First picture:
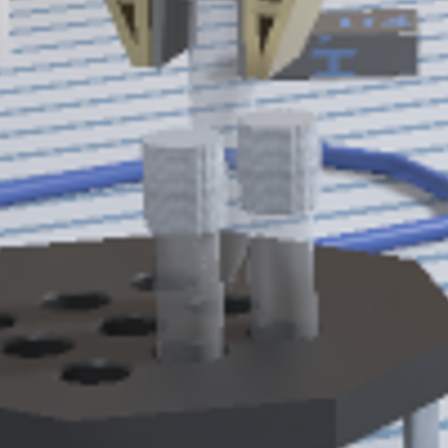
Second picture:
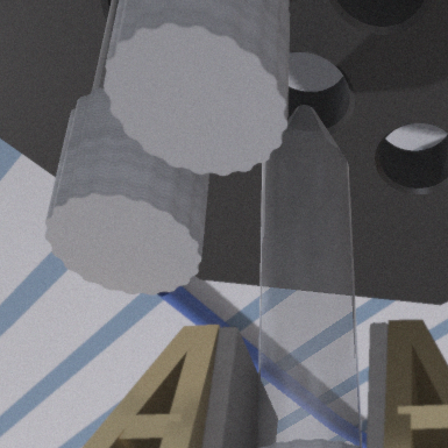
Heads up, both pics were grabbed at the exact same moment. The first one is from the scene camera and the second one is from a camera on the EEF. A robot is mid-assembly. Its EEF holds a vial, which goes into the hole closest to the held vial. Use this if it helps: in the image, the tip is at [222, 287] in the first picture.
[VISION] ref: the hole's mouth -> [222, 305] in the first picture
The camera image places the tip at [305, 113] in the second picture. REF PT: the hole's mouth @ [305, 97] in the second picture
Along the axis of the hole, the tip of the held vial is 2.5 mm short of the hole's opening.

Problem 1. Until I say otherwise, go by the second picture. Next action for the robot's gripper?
Tilt the vial's tail end 4 deg to the near side, pivoting on its tip. Then push it straight in.
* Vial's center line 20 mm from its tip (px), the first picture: [221, 148]
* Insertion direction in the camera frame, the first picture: [0.06, 0.95, 0.31]
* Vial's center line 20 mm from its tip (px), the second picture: [307, 261]
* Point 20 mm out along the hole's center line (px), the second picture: [304, 230]
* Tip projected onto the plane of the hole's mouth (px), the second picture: [305, 98]
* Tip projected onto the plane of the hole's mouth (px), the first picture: [223, 304]

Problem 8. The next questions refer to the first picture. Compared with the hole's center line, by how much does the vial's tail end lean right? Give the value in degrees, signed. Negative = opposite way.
1

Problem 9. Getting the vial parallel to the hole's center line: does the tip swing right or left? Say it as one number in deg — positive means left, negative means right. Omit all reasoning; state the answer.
-1
